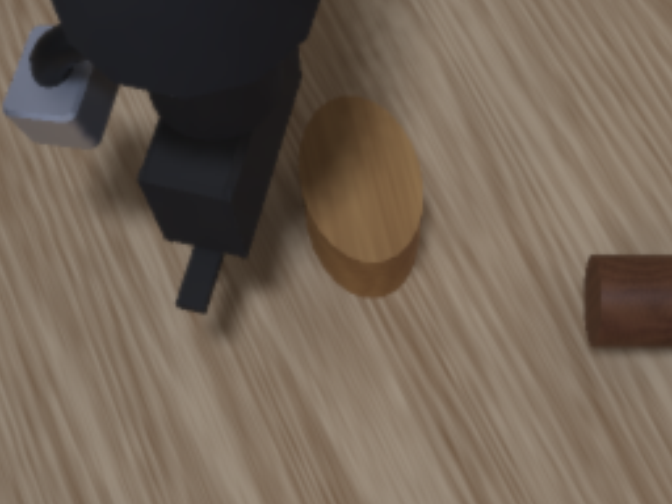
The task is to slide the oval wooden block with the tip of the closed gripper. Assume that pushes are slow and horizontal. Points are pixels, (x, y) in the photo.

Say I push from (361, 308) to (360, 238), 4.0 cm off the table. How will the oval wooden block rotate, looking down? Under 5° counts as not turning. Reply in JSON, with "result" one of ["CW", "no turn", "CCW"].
{"result": "no turn"}
